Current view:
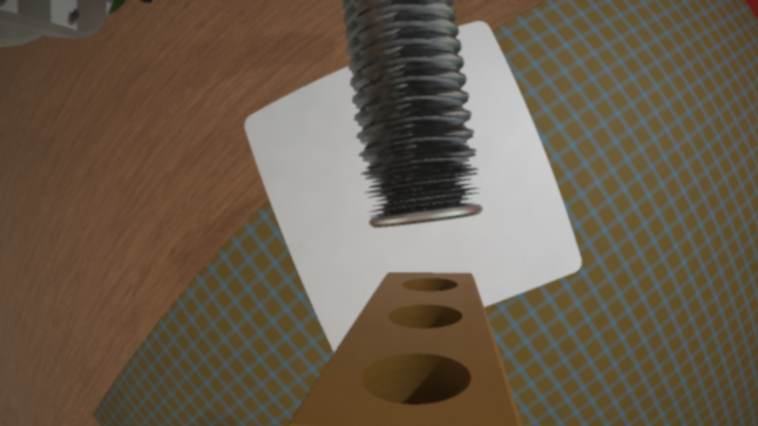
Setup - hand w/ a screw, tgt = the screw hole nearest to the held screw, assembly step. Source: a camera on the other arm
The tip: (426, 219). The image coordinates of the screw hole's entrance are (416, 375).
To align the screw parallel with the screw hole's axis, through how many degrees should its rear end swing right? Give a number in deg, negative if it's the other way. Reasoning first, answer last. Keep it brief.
Tip at (426, 219)
30 mm back along its center line: (404, 51)
If it were straight, that would be at (426, 49)
The difference has a component of 21.6 px left
At about 5.87 px/mm, that's 21.6 / 5.87 = 3.7 mm
Its rear end leans asin(3.7 / 30) = 7° that way, so its tip points right
=> 7

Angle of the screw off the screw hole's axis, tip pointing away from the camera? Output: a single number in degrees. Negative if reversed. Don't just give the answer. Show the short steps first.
If it were straight, the screw would be seen about 86° from end-on
It's seen about 87° from end-on
Its rear end leans 87 - 86 = 1° away from the camera, so its tip points towards the camera
=> -1

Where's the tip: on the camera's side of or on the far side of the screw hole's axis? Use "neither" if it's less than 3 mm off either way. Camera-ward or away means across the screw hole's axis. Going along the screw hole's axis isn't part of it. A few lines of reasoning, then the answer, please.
Tip at (426, 219), screw hole at (416, 375)
Gap along the axis ≈ 29.1 mm
Pushed straight in, it lands at (427, 376)
Its miss has a component of 0.3 px towards the camera
Scale that way ≈ 2.44 px/mm
Offset = 0.3 / 2.44 = 0.1 mm
=> neither

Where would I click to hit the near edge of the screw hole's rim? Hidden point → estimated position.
(415, 404)
